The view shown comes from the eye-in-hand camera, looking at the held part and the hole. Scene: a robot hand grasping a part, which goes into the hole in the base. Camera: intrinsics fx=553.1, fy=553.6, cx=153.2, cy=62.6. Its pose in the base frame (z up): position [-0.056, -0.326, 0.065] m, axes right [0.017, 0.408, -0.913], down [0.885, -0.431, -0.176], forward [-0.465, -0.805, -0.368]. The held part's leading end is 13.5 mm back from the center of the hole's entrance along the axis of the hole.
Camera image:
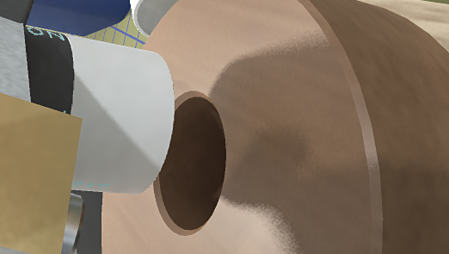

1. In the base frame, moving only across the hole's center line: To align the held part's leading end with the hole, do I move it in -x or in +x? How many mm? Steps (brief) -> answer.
Move down in the image ≈ 6.5 mm, along [0.93, -0.36, -0.02]
Move away from the camera ≈ 6.0 mm, along [-0.35, -0.93, 0.07]
x: 6.5 × 0.93 + 6.0 × -0.35 = 3.9 mm
Final answer: 3.9 mm +x
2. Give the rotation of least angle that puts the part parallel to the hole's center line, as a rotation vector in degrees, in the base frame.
[0, 1, 0]
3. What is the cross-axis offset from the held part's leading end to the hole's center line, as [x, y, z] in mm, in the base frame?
[4.0, -7.9, 0.3]
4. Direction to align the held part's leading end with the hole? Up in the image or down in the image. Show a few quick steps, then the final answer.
Tip at (141, 121), hole at (185, 161)
Gap along the axis ≈ 13.5 mm
Pushed straight in, it lands at (204, 129)
Its miss has a component of 33.5 px up in the image
Scale that way ≈ 5.12 px/mm
Offset = 33.5 / 5.12 = 6.5 mm
Final answer: Down
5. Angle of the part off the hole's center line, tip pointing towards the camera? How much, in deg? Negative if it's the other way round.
1
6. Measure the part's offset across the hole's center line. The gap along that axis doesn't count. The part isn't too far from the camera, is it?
No, it isn't.
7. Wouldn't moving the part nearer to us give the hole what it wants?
No
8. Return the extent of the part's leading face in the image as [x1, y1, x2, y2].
[113, 52, 176, 194]
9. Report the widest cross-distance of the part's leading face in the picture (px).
144
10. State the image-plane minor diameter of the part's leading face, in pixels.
60
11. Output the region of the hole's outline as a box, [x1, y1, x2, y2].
[154, 96, 222, 229]
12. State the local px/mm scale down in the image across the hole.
5.0
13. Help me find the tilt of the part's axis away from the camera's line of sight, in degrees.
65
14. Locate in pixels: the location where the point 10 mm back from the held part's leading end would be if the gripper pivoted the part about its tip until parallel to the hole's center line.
(90, 115)
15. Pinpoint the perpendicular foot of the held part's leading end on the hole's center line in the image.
(124, 155)
